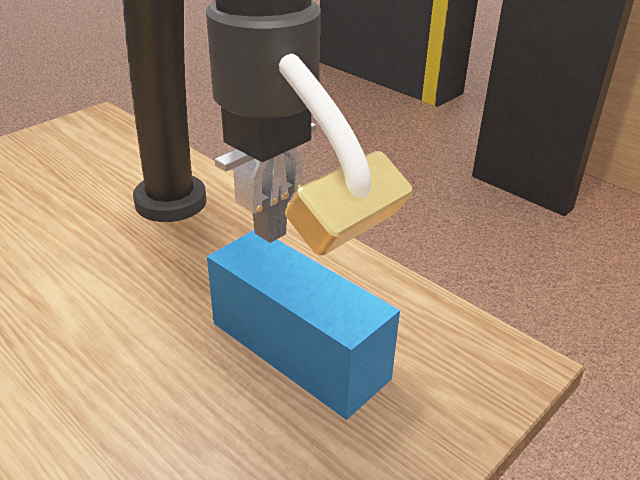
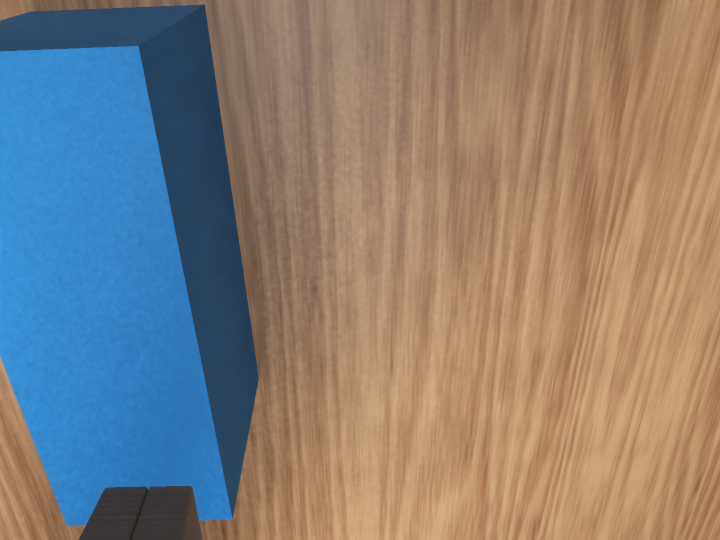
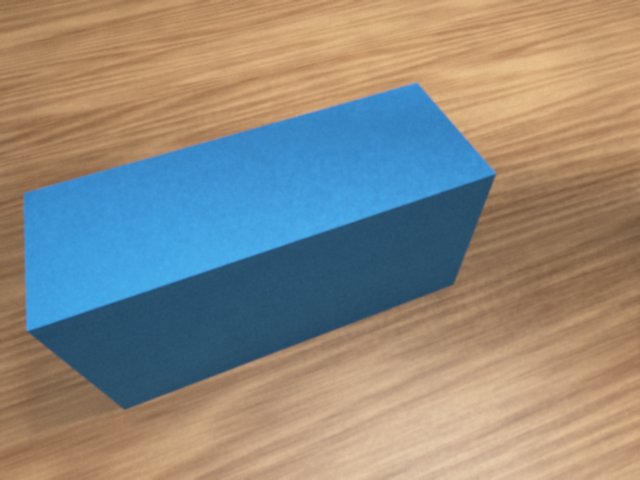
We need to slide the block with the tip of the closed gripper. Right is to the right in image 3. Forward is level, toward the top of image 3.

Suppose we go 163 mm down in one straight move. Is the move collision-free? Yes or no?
No
